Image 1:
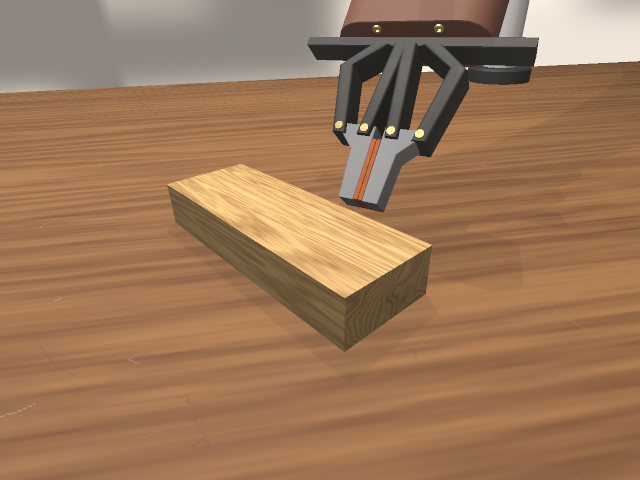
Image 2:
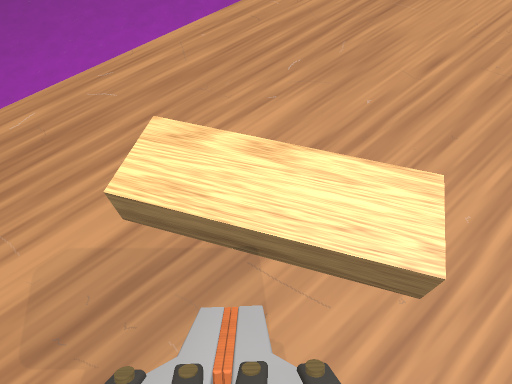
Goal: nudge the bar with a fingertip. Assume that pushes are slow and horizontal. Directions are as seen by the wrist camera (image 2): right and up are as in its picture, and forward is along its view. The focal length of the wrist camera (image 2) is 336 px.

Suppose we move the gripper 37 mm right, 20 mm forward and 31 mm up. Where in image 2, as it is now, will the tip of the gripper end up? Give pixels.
(325, 232)

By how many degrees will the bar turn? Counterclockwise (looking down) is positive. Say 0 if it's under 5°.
19

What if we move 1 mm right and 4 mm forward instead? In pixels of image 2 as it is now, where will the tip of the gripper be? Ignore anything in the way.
(235, 321)

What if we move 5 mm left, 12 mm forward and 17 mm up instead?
(221, 270)

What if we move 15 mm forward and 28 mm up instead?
(234, 241)
